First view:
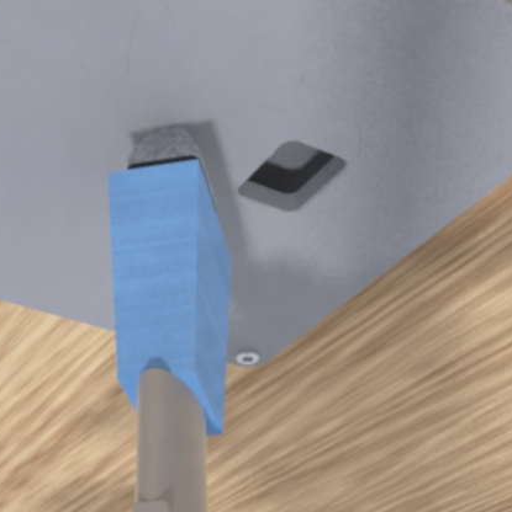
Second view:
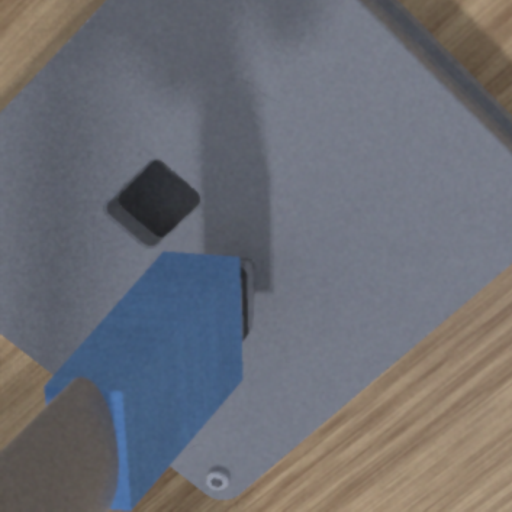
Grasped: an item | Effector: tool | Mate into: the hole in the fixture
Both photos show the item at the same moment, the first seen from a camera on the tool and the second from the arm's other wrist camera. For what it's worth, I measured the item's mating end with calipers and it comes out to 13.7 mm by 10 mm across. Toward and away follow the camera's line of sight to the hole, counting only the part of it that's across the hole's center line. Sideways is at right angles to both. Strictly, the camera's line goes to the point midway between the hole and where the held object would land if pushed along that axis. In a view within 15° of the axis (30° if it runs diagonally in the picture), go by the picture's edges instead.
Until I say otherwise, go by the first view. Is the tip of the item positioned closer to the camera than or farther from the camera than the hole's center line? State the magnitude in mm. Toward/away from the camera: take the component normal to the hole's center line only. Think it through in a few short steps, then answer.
The first view: leading end at (172, 141), hole at (290, 179)
The second view: leading end at (240, 275), hole at (152, 204)
Let g be the gap along the axis, d the offset away from the first view's camera, and s the offset to the right in the first view
s ≈ -17.0 mm
In the first view it looks -6.7 mm out along the axis: 0.79 g + 0.61 d + 0.04 s = -6.7
In the second view it looks -2.4 mm out along the axis: 0.61 g - 0.61 d + 0.51 s = -2.4
Solving: g = 0.2 mm, d = -10.1 mm
So: 10.1 mm closer
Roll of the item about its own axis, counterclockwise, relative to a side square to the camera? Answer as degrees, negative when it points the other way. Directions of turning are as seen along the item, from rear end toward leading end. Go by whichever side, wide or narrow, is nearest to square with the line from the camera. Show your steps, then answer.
Across its leading end, its midline runs from (155, 144) to (190, 139)
Square to the camera, that would run from (154, 142) to (190, 141)
So it's rolled about 13° counterclockwise
So: 13
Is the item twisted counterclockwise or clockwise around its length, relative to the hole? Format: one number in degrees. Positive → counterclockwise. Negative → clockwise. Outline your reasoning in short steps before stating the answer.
Across its leading end, its midline runs from (155, 144) to (190, 139)
Matched to the hole, that would run from (157, 136) to (188, 147)
So it's rolled about 42° counterclockwise
So: 42
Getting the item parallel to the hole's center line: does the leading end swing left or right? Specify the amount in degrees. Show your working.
Leading end at (172, 141)
50 mm back along its center line: (172, 464)
If it were straight, that would be at (172, 464)
The difference has a component of 0.0 px left
At about 8.25 px/mm, that's 0.0 / 8.25 = 0.0 mm
Its rear end leans asin(0.0 / 50) = 0° that way
So: 0°
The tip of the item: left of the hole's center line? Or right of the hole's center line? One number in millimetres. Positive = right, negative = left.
-17.0
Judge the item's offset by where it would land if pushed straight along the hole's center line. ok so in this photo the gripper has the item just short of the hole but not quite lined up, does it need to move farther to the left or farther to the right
farther to the right
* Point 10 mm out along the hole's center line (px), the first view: (294, 234)
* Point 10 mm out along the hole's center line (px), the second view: (117, 229)
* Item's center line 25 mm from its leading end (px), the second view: (165, 362)
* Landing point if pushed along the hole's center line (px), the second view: (240, 274)
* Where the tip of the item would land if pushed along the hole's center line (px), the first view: (172, 141)
